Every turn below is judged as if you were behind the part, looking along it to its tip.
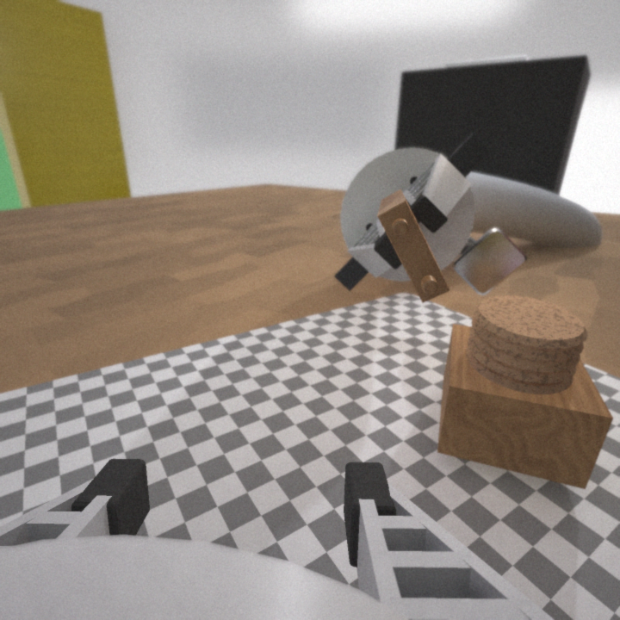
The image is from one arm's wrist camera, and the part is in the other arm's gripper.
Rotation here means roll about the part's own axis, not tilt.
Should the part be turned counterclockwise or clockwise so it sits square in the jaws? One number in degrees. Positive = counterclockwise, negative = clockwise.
-18
